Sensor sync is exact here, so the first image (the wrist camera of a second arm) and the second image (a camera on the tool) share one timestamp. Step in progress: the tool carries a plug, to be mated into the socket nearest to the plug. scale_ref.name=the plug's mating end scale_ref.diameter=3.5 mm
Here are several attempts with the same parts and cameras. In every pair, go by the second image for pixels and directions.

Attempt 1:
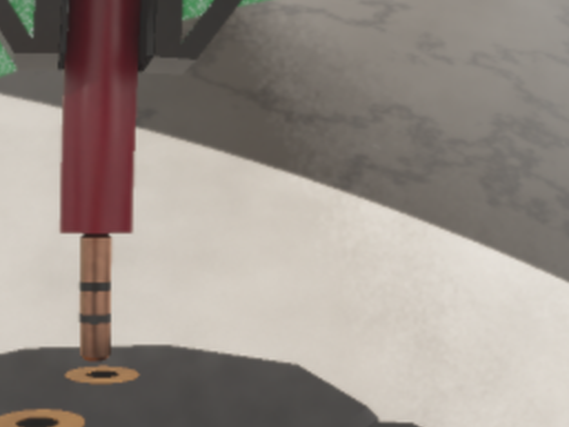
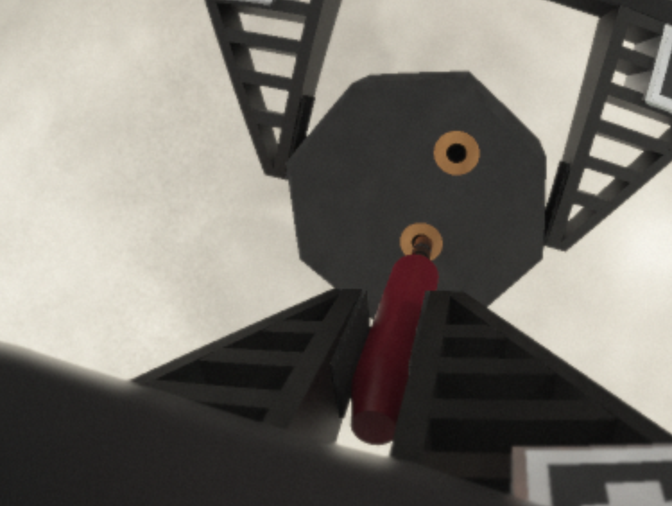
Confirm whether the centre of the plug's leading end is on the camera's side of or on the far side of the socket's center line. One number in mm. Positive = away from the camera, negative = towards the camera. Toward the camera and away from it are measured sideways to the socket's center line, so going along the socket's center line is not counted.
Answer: -1.0
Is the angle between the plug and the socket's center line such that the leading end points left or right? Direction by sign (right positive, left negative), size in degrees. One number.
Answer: 0

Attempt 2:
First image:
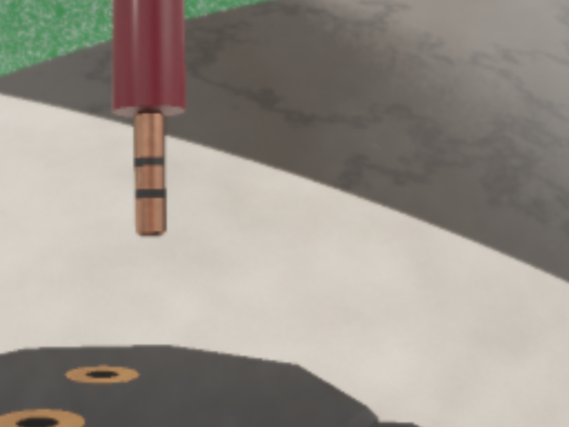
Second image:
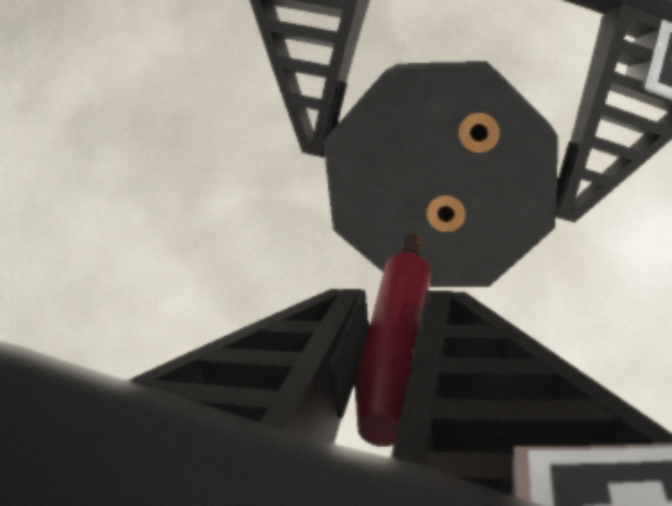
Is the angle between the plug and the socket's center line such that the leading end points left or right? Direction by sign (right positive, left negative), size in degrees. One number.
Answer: -3

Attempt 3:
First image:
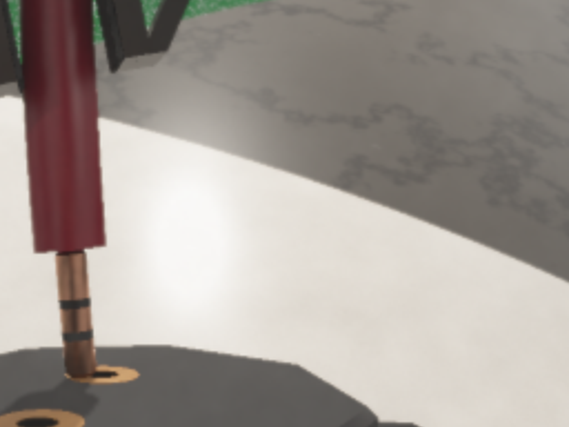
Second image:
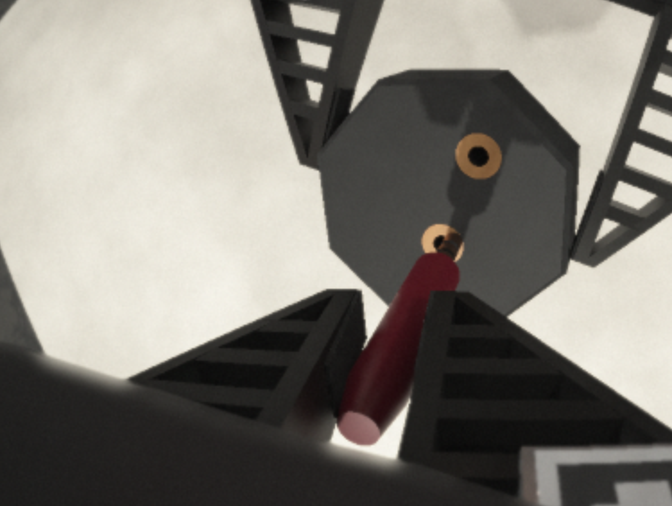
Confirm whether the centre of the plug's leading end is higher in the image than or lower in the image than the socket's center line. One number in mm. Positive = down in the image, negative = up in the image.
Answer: -1.4
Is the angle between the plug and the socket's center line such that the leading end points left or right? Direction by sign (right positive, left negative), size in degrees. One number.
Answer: -5
